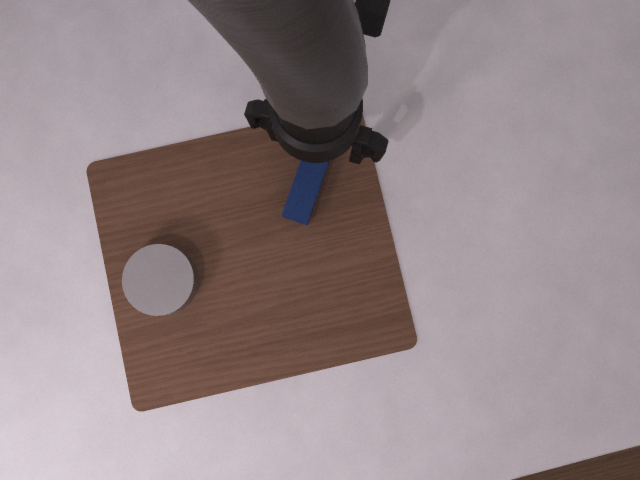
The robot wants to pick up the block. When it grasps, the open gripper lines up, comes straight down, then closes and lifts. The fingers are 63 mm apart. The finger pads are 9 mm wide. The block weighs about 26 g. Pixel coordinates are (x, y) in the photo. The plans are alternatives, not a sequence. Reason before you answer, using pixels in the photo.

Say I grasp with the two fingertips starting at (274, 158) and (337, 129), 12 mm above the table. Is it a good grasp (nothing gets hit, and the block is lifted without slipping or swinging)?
Way in: clear.
The fingers overlap it by 6 mm from their tips.
They meet a corner or a slope.
That's too steep for friction to hold.
Answer: No.

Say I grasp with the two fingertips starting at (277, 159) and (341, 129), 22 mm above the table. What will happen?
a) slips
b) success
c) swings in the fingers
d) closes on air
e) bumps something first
Way in: clear.
Between the pads: nothing. They close 4 mm short of it.
Answer: d

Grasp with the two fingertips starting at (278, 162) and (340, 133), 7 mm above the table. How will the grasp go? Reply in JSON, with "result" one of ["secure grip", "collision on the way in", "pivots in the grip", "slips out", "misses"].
Way in: clear.
The fingers overlap it by 11 mm from their tips.
They meet a corner or a slope.
That's too steep for friction to hold.
Answer: {"result": "slips out"}

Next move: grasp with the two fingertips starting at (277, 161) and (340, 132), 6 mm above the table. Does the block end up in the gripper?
Way in: clear.
The fingers overlap it by 11 mm from their tips.
They meet a corner or a slope.
That's too steep for friction to hold.
Answer: No.

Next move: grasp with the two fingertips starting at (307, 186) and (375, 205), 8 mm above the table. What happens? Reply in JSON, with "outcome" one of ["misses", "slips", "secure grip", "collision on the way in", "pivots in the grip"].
Way in: a finger hits the block at (304, 188).
Answer: {"outcome": "collision on the way in"}

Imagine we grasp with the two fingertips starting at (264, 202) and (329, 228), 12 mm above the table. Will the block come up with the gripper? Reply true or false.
Way in: clear.
The fingers overlap it by 6 mm from their tips.
Width at the pads: 23 mm
Once gripped, the pads press on it head-on.
Weight: about 26 g
Center of mass: (307, 183), 31 mm horizontally from the middle of where it's gripped
The pads can hold that.
Answer: true
